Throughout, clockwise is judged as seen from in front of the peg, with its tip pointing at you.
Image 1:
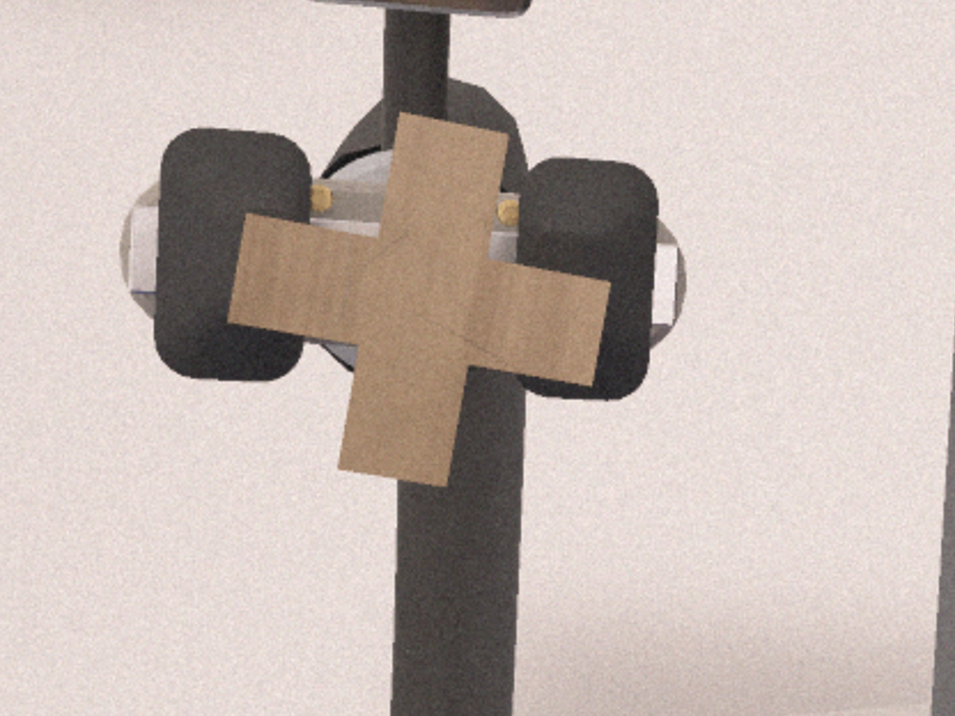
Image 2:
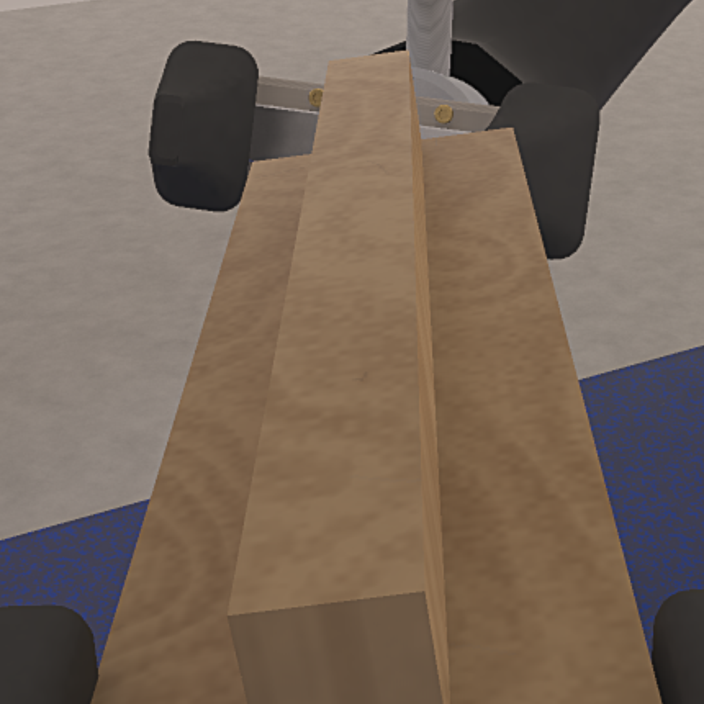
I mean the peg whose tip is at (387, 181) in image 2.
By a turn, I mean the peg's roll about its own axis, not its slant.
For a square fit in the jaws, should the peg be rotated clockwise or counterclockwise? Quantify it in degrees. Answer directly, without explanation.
counterclockwise, 6.9 degrees
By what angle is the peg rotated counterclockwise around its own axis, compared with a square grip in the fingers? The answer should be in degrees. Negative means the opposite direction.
-6.9
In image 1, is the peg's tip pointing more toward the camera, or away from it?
toward
